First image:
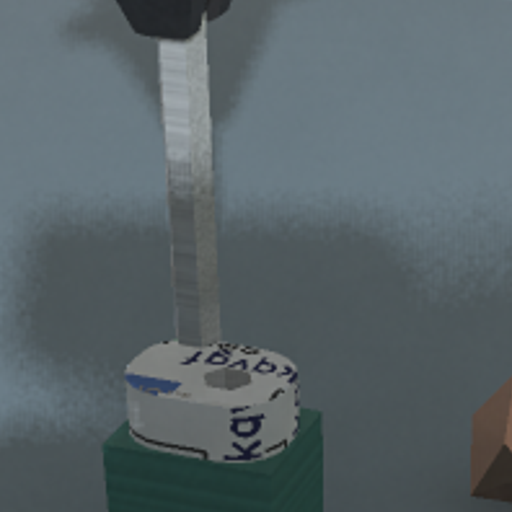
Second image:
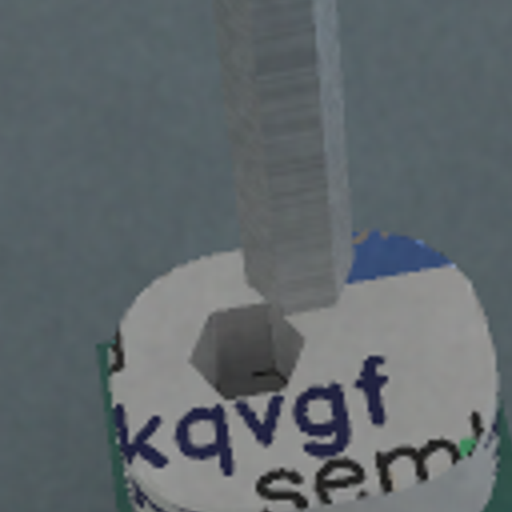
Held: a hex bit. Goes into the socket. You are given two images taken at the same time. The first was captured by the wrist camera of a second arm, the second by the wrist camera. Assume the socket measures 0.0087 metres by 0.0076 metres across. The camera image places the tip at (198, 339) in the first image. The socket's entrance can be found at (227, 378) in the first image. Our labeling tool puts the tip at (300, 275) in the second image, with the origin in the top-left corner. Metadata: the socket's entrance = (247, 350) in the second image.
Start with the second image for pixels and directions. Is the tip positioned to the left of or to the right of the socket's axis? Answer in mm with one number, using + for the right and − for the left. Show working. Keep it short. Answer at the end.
Tip at (300, 275), socket at (247, 350)
Gap along the axis ≈ 6.7 mm
Pushed straight in, it lands at (305, 328)
Its miss has a component of 60.0 px to the right
Scale that way ≈ 13.68 px/mm
Offset = 60.0 / 13.68 = 4.4 mm
Answer: 4.4

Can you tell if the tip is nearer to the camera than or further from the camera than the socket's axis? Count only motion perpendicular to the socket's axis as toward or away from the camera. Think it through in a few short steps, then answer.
The second image: tip at (300, 275), socket at (247, 350)
The first image: tip at (198, 339), socket at (227, 378)
Let g be the gap along the axis, d the offset away from the second image's camera, and s the offset to the right in the second image
s ≈ 4.4 mm
In the second image it looks 4.6 mm out along the axis: 0.55 g + 0.84 d - 0.02 s = 4.6
In the first image it looks 6.4 mm out along the axis: 0.9 g - 0.39 d + 0.21 s = 6.4
Solving: g = 6.6 mm, d = 1.2 mm
Answer: further

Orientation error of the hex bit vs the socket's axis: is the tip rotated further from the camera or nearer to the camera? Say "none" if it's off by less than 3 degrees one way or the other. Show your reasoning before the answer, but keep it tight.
Tip at (300, 275)
20 mm back along its center line: (283, 97)
If it were straight, that would be at (283, 97)
The difference has a component of 0.0 px nearer to the camera
At about 11.97 px/mm, that's 0.0 / 11.97 = 0.0 mm
Its rear end leans asin(0.0 / 20) = 0° that way
Answer: none

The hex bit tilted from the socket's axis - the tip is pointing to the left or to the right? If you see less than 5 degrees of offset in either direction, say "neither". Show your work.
Tip at (300, 275)
20 mm back along its center line: (283, 97)
If it were straight, that would be at (283, 97)
The difference has a component of 0.0 px to the right
At about 15.14 px/mm, that's 0.0 / 15.14 = 0.0 mm
Its rear end leans asin(0.0 / 20) = 0° that way
Answer: neither
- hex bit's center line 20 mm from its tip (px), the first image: (191, 223)
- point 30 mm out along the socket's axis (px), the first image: (219, 205)
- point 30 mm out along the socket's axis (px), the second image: (215, 87)
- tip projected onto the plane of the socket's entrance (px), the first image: (200, 376)
